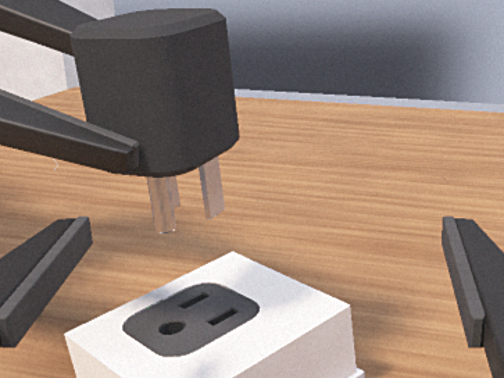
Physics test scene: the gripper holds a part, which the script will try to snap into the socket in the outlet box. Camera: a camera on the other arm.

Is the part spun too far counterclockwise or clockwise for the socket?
Counterclockwise
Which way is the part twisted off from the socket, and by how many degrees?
Counterclockwise, 22°
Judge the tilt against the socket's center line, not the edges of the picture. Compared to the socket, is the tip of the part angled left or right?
Left.
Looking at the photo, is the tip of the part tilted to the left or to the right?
To the left.
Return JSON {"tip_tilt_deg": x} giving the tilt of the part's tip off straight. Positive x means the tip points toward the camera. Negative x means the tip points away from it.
{"tip_tilt_deg": 3}
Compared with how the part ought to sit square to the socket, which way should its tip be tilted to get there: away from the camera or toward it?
Away from the camera
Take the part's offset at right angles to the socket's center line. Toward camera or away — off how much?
4.0 mm toward the camera.
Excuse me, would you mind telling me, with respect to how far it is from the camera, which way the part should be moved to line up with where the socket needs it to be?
Farther from the camera
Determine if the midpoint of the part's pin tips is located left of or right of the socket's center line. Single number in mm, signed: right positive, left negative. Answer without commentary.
2.1
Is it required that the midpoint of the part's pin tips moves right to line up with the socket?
No
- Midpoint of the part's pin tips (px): [180, 220]
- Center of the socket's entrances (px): [191, 316]
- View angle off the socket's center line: 59°
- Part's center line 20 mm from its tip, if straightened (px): [164, 139]
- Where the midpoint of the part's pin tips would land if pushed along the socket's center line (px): [201, 323]
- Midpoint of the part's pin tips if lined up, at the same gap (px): [170, 215]
